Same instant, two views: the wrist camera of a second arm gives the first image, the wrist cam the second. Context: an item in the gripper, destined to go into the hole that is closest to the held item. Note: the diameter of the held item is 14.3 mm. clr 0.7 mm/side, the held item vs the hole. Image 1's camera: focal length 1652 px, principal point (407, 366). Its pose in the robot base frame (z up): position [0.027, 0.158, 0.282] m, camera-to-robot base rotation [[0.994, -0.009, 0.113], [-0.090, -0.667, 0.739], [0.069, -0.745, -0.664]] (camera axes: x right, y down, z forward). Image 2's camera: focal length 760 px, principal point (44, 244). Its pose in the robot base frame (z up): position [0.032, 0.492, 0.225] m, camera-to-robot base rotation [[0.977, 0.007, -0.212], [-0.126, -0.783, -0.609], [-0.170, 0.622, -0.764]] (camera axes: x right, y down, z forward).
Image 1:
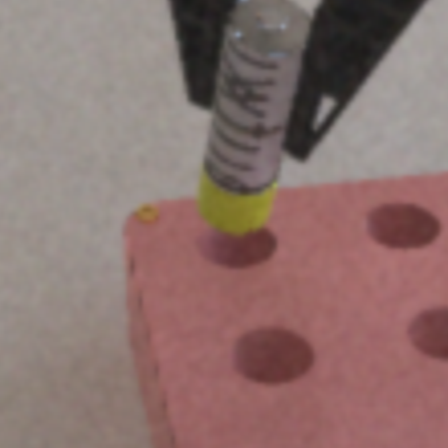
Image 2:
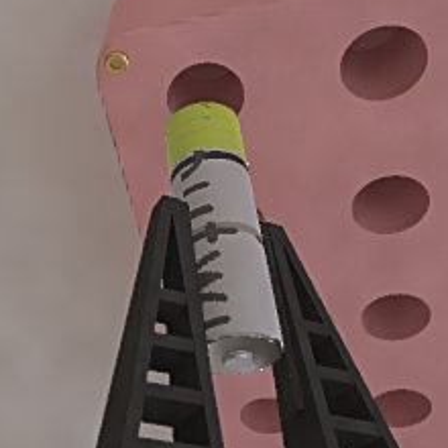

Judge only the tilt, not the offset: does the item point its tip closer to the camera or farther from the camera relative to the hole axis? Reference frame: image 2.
closer

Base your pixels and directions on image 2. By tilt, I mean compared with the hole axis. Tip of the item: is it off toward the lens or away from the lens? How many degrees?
Toward the lens, 16°

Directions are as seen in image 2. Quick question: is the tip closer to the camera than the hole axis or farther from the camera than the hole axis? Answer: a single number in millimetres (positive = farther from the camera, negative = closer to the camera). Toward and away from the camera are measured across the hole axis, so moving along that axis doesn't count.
+1

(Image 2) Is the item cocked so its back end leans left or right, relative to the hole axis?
right

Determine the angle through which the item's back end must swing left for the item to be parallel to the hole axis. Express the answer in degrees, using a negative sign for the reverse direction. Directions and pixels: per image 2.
+7

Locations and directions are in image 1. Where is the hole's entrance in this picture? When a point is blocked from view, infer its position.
(236, 243)

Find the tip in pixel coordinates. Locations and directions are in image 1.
(233, 205)

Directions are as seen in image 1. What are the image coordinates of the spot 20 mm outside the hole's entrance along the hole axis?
(237, 159)

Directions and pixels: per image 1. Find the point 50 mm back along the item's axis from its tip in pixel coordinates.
(271, 22)

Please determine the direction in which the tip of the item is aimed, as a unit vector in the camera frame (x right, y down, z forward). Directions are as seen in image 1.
[-0.21, 0.53, 0.82]

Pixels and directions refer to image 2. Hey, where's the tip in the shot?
(201, 128)

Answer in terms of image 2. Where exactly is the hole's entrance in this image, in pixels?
(205, 97)

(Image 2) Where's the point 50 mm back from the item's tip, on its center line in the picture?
(237, 356)

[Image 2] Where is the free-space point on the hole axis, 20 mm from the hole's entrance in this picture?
(204, 149)

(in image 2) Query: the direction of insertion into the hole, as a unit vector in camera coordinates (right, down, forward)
[0.17, -0.62, 0.76]

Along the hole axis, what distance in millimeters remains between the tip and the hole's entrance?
10 mm

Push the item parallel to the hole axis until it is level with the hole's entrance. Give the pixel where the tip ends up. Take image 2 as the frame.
(201, 103)

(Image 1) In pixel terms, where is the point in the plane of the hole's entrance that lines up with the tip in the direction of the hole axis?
(233, 247)
